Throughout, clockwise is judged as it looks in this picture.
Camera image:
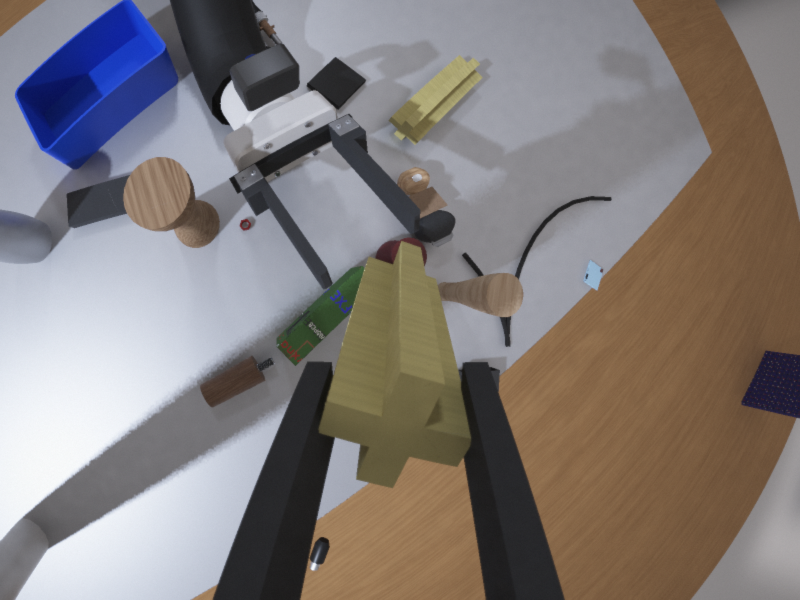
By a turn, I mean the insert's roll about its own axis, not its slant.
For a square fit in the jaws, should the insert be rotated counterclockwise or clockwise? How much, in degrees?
Counterclockwise, 19 degrees
